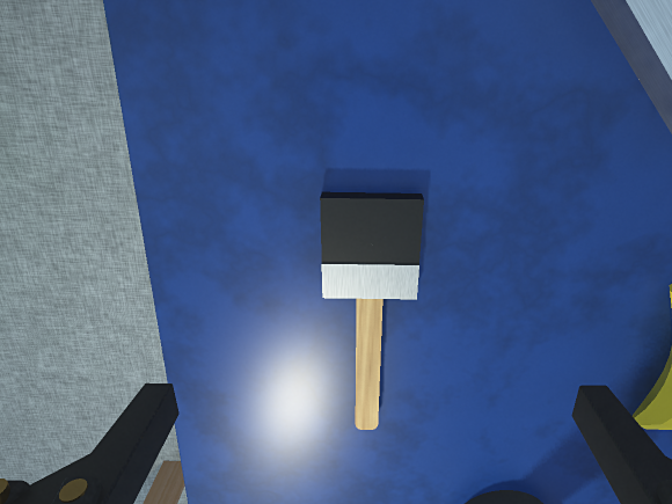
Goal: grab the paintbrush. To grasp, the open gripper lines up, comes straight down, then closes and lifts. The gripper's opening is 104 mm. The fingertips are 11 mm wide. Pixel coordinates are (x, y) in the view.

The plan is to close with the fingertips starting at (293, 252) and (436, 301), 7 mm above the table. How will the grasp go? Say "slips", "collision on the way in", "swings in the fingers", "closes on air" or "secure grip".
secure grip
